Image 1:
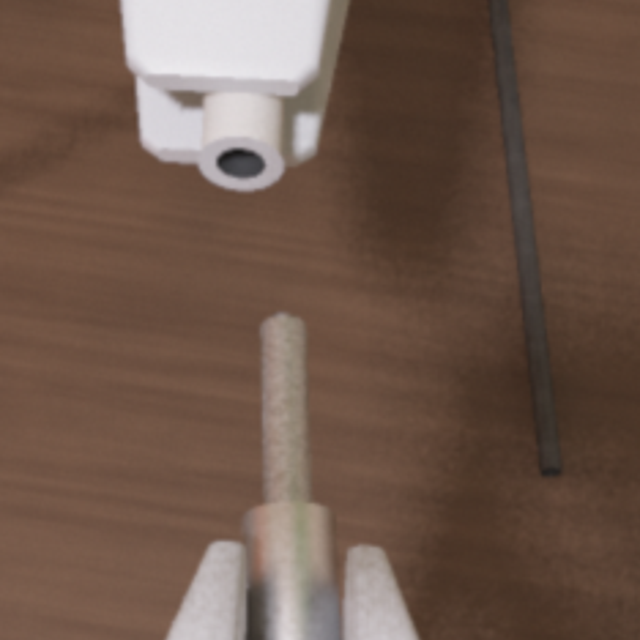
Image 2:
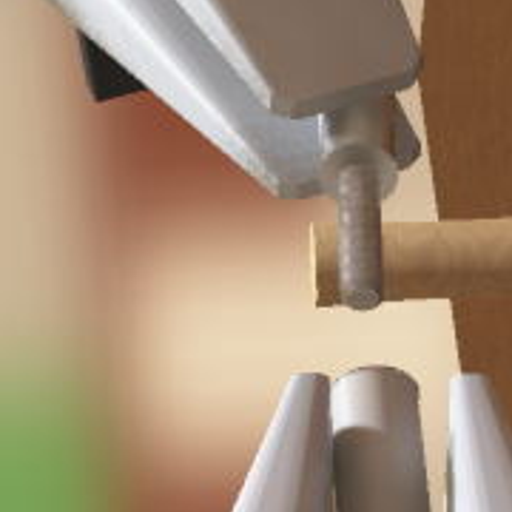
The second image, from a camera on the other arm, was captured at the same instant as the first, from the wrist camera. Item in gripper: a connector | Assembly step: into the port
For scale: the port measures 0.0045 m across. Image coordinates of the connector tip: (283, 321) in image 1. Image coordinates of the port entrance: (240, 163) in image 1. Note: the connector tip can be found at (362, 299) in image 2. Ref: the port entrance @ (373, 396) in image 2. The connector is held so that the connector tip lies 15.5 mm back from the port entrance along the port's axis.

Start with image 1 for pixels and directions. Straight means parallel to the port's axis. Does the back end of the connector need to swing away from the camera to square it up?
No

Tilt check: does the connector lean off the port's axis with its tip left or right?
left

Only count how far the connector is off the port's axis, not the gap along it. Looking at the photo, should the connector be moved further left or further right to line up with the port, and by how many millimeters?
Further left, 4 mm

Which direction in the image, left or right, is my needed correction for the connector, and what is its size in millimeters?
Left, 4 mm
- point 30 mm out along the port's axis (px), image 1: (222, 474)
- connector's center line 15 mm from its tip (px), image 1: (288, 484)
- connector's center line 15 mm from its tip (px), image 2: (359, 195)
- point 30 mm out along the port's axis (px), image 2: (352, 154)
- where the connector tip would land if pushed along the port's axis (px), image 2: (374, 431)
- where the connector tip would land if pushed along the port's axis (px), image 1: (290, 166)
